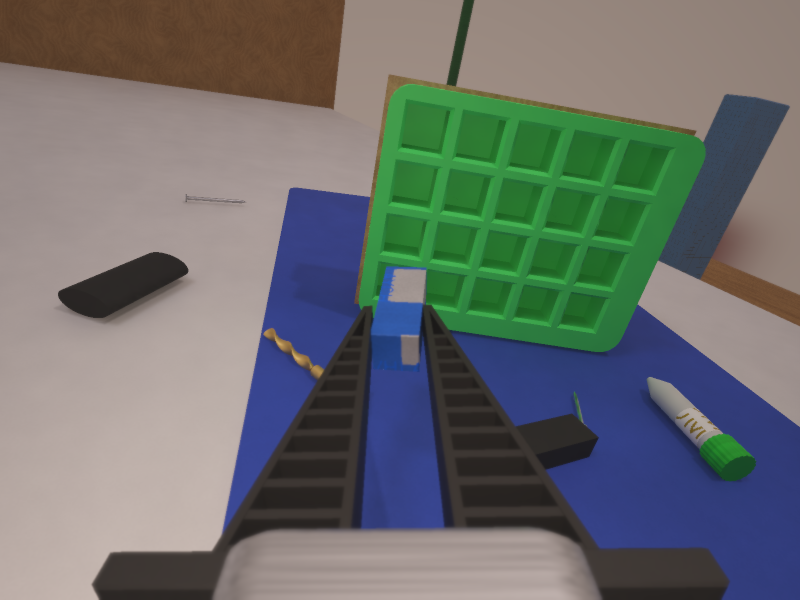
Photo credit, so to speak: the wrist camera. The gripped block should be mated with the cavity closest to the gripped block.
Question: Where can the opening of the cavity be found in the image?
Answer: (404, 237)
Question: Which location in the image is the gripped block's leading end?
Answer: (406, 283)
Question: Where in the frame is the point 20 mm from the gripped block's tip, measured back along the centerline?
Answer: (401, 313)
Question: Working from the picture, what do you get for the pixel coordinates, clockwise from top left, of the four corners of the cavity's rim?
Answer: (389, 216), (427, 222), (419, 258), (383, 252)
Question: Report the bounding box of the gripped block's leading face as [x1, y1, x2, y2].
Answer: [386, 265, 426, 300]
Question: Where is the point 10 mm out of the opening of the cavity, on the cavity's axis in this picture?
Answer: (405, 243)
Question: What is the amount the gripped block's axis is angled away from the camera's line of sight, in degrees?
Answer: 33
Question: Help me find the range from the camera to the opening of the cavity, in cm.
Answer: 24.7 cm
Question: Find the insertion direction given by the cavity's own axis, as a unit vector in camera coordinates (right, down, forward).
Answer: [0.02, -0.45, 0.89]
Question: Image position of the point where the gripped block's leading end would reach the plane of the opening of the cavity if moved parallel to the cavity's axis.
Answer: (403, 230)
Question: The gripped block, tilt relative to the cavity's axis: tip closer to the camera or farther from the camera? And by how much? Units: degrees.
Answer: 9° closer
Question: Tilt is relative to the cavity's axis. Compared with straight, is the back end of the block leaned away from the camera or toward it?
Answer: Away from the camera
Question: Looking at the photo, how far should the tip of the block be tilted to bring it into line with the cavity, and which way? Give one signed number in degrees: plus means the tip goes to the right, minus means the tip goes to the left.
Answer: -7°
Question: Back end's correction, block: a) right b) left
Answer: a
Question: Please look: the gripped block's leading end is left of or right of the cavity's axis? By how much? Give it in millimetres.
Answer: 0.6 mm left
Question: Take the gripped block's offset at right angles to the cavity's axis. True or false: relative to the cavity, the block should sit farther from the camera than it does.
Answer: True
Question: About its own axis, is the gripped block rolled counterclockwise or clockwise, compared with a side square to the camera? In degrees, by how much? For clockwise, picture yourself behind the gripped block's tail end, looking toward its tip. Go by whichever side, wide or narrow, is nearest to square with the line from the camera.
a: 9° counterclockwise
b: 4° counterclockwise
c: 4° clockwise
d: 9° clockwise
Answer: a
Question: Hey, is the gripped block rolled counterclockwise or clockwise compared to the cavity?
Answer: Counterclockwise
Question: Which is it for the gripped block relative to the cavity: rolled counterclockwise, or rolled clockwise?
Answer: Counterclockwise
